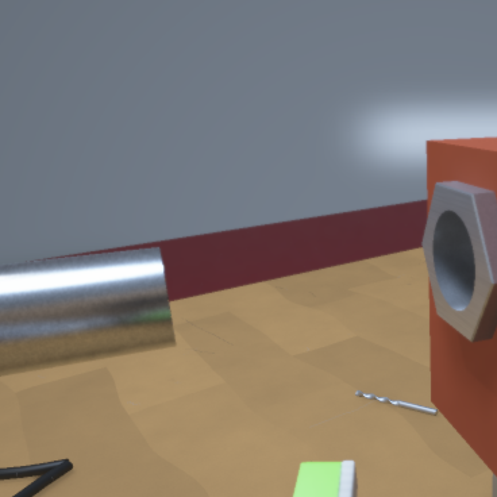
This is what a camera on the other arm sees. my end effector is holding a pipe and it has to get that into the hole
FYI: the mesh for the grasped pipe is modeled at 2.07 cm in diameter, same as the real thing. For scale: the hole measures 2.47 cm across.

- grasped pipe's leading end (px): (168, 297)
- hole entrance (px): (452, 260)
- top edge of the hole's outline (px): (446, 210)
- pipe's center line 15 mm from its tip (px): (85, 308)
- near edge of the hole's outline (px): (474, 258)
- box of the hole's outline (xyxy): [433, 210, 475, 310]
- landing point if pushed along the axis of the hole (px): (452, 260)
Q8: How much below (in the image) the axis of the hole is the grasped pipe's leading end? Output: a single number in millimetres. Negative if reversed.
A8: -0.2
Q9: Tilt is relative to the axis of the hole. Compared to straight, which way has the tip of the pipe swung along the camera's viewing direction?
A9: Away from the camera
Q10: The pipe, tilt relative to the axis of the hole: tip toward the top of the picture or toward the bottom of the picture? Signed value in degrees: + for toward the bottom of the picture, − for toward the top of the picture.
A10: -1
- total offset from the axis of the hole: 0.2 mm
